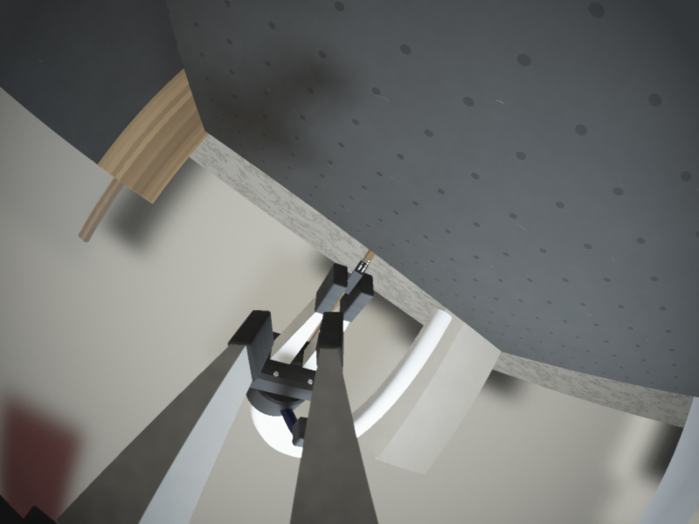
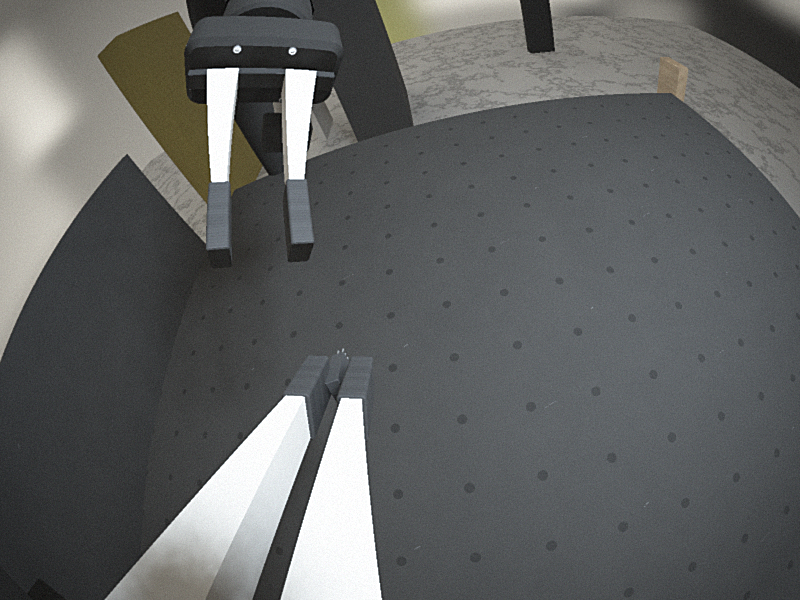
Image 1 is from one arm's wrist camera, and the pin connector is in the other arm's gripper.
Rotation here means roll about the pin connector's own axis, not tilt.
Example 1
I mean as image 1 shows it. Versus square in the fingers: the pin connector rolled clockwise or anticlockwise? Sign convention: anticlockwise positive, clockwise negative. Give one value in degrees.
-22
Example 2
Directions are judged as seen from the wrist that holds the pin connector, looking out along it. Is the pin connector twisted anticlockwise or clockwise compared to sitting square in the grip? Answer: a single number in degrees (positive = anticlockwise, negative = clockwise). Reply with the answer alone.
22
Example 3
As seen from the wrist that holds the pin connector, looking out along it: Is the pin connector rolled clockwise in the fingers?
No
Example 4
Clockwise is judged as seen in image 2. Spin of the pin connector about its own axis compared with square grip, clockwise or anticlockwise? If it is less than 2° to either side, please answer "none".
Anticlockwise
